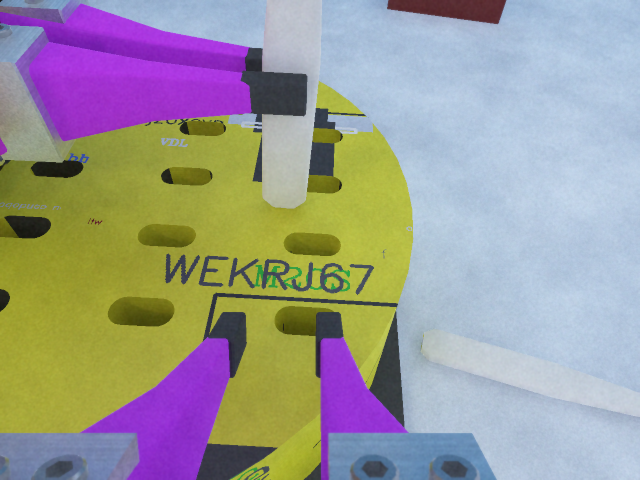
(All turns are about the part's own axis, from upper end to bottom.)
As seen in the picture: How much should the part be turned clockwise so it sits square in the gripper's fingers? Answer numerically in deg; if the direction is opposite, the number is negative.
0

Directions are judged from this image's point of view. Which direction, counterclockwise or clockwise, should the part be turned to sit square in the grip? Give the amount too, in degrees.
0 degrees
